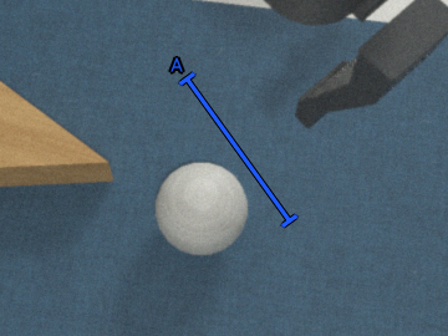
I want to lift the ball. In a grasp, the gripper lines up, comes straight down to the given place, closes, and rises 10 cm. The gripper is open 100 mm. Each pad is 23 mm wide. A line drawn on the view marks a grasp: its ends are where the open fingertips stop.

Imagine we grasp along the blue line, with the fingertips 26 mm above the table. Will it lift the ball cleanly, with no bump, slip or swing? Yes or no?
No
